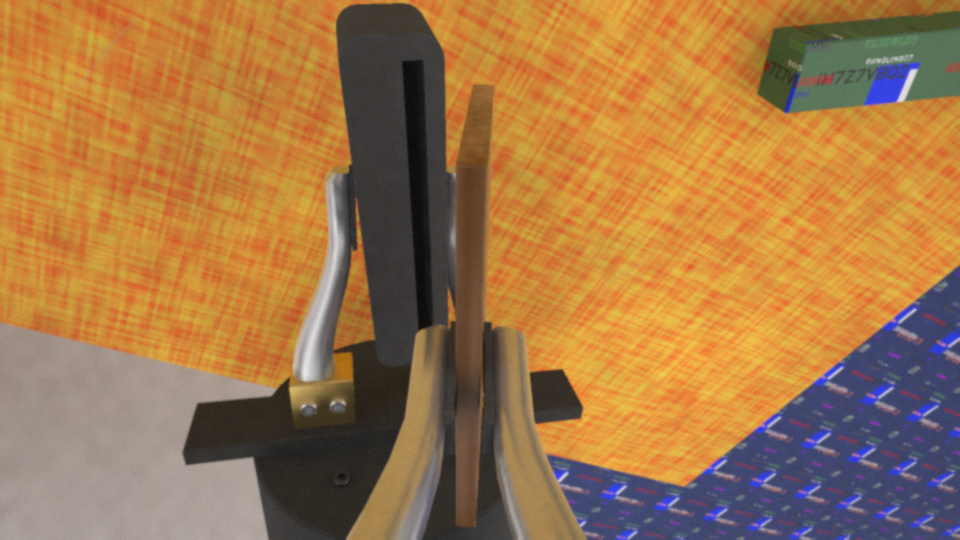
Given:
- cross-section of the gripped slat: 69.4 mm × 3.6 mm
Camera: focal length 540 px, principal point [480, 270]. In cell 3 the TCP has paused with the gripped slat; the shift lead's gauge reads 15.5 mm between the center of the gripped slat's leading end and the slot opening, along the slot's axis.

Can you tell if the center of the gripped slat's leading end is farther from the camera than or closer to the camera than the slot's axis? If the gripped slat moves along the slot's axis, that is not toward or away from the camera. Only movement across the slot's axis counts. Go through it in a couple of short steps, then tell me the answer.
Leading end at [479, 259], slot at [420, 222]
Gap along the axis ≈ 15.5 mm
Pushed straight in, it lands at [463, 219]
Its miss has a component of 9.8 px farther from the camera
Scale that way ≈ 3.74 px/mm
Offset = 9.8 / 3.74 = 2.6 mm
Answer: farther
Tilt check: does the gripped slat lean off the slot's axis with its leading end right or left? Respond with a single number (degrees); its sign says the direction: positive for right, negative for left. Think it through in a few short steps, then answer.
Leading end at [479, 259]
30 mm back along its center line: [470, 361]
If it were straight, that would be at [520, 370]
The difference has a component of 45.3 px left
At about 6.32 px/mm, that's 45.3 / 6.32 = 7.2 mm
Its tail end leans asin(7.2 / 30) = 14° that way, so its leading end points right
Answer: 14
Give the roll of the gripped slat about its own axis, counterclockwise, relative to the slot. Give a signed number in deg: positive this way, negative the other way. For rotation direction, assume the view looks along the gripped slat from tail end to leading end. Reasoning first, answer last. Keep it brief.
Across its leading end, its midline runs from [470, 259] to [488, 260]
Matched to the slot, that would run from [470, 259] to [488, 260]
So it's rolled about 0°
Answer: 0
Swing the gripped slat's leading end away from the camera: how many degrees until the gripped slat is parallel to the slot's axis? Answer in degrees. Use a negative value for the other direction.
-9
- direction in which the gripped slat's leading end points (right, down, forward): [0.04, -0.54, 0.84]
